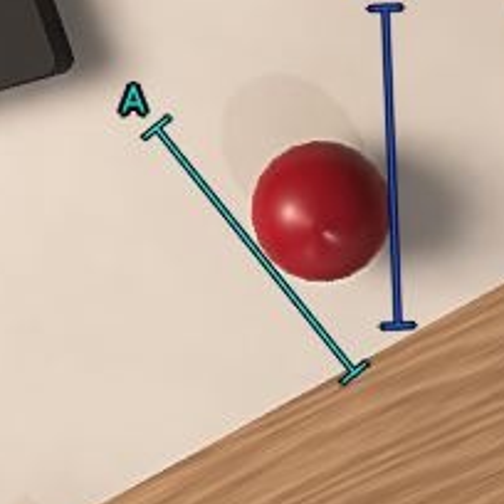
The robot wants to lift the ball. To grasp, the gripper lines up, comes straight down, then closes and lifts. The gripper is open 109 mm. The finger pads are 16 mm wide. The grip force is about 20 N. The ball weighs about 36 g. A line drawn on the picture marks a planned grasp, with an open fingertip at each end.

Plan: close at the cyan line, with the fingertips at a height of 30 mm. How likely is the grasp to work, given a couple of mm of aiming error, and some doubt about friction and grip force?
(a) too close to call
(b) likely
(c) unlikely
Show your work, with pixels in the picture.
Open fingertips: [156, 127] and [354, 372]
Way in: clear.
The fingers overlap it by 11 mm from their tips.
They meet a corner or a slope.
That's too steep for friction to hold.
Answer: c
